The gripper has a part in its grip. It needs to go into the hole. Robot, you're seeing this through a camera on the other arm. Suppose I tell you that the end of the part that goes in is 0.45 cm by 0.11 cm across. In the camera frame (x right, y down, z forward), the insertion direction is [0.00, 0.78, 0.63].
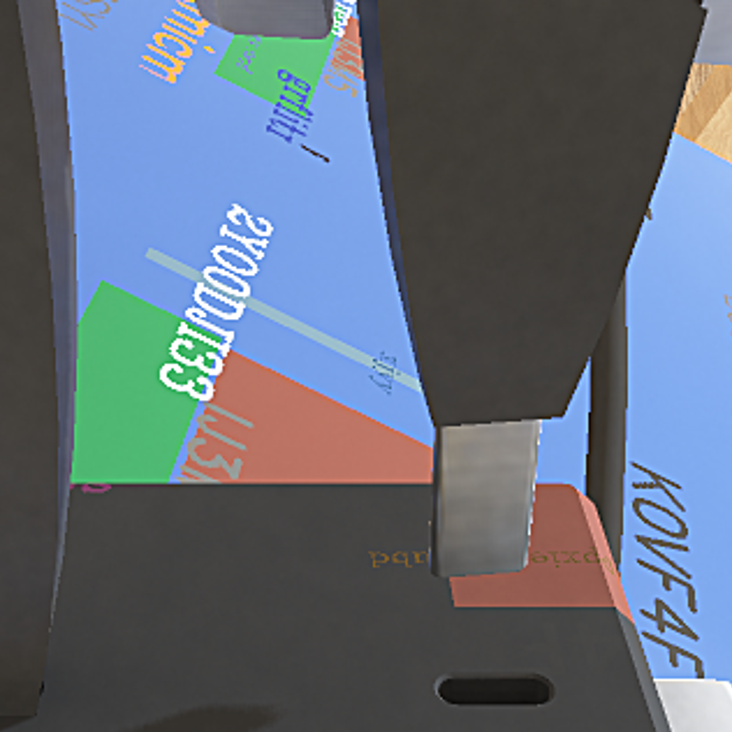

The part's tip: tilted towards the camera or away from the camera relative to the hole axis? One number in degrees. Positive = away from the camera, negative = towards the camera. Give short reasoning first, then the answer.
If it were straight, the part would be seen about 51° from end-on
It's seen about 51° from end-on
Its rear end leans 51 - 51 = 0°
=> 0
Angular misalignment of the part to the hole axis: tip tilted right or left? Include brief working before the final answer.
Tip at (477, 567)
20 mm back along its center line: (508, 143)
If it were straight, that would be at (536, 142)
The difference has a component of 28.0 px left
At about 27.87 px/mm, that's 28.0 / 27.87 = 1.0 mm
Its rear end leans asin(1.0 / 20) = 3° that way, so its tip points right
=> Right
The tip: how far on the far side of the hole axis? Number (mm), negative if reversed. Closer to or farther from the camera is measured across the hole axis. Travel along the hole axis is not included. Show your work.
Tip at (477, 567), hole at (494, 688)
Gap along the axis ≈ 4.1 mm
Pushed straight in, it lands at (467, 634)
Its miss has a component of 49.1 px away from the camera
Scale that way ≈ 14.53 px/mm
Offset = 49.1 / 14.53 = 3.4 mm
=> +3.4
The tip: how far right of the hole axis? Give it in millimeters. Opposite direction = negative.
-1.6
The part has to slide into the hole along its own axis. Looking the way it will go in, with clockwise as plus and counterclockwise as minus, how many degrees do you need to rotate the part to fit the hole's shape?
+3°
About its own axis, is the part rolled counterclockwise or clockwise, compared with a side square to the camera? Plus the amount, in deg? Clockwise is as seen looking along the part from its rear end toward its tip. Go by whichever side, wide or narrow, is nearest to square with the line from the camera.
Counterclockwise, 14°
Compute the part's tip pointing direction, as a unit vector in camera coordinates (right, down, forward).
[0.05, 0.78, 0.63]
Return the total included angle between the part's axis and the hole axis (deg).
3°
